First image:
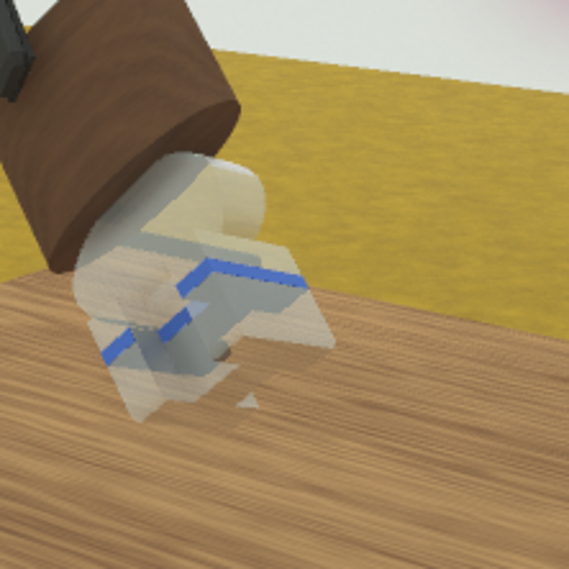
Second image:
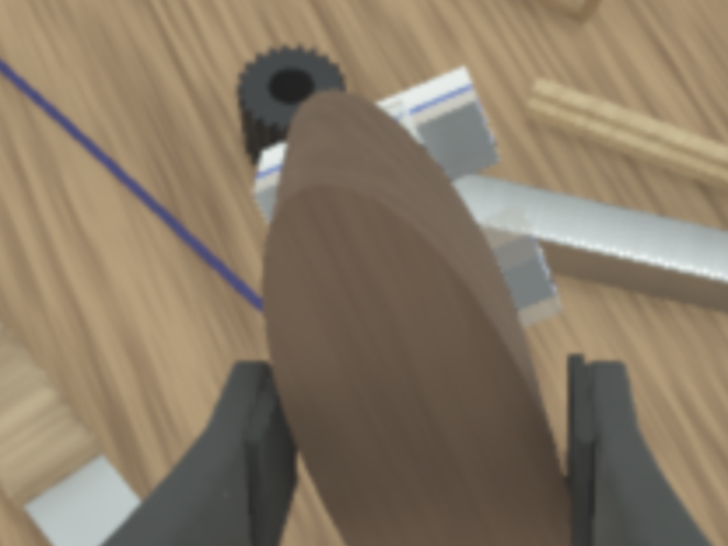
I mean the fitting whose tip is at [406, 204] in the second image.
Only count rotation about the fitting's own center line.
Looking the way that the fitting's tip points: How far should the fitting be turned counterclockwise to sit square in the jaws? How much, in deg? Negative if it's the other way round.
-22
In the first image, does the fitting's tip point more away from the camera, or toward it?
Toward
